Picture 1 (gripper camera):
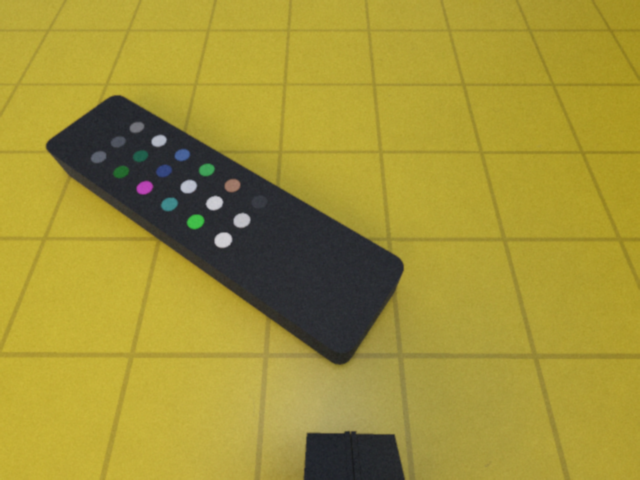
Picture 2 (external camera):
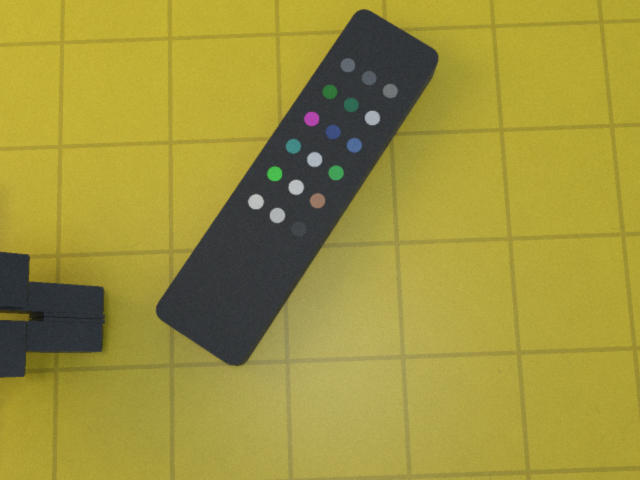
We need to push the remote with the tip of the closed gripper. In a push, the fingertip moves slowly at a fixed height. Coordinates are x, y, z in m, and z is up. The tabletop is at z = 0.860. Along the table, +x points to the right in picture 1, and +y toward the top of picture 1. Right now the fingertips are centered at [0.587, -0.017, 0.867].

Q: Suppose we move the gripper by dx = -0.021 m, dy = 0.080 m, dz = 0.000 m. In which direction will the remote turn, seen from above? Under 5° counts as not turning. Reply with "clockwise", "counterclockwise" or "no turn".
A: counterclockwise
